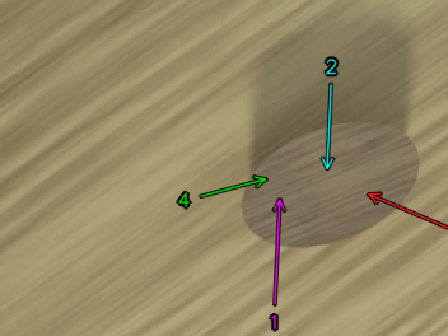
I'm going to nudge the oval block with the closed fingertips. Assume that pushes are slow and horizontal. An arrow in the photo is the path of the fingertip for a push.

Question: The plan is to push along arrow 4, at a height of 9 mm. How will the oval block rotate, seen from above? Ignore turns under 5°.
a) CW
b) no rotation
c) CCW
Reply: b
